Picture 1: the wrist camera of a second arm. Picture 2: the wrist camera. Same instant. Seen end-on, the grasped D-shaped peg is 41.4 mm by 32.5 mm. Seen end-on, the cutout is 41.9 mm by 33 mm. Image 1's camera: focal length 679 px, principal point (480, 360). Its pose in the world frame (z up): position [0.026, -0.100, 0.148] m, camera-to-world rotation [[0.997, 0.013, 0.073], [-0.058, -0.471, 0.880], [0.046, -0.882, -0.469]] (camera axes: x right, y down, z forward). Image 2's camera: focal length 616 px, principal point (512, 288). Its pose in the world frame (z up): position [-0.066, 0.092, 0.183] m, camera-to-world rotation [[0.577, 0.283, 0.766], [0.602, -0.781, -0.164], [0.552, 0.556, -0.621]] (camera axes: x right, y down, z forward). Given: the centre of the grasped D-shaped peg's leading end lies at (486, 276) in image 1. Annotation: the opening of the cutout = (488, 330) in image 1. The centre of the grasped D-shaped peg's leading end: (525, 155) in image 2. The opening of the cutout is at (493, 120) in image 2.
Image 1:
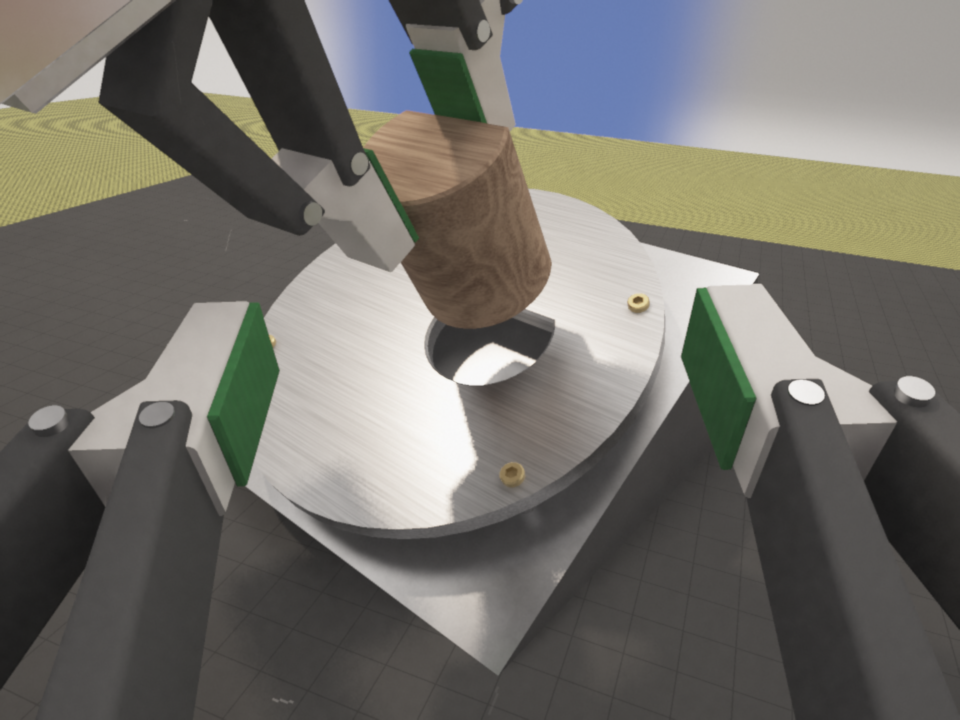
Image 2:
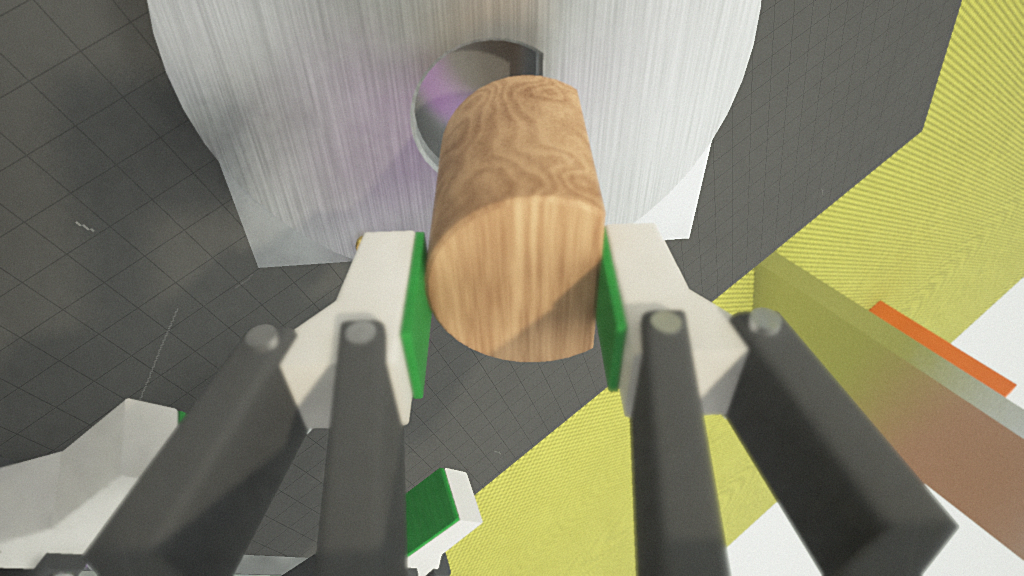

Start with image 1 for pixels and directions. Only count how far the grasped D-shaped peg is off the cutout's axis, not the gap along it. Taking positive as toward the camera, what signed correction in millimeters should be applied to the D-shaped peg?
+3.9 mm
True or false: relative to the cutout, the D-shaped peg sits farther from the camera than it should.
True
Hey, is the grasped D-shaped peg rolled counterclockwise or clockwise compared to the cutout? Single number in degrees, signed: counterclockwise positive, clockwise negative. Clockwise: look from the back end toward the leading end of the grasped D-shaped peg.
1
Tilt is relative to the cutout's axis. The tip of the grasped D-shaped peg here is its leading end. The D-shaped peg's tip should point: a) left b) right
a
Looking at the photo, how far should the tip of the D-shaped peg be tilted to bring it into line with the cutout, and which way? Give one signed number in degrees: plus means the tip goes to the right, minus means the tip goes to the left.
-3°
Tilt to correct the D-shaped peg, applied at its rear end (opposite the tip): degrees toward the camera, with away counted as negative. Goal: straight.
-3°
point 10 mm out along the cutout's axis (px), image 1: (480, 309)
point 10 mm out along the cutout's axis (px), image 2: (496, 139)
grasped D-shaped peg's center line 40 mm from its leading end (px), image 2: (533, 259)
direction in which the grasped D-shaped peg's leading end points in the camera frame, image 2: [-0.02, -0.67, 0.74]
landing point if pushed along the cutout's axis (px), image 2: (517, 120)
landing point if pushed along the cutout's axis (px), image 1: (500, 317)
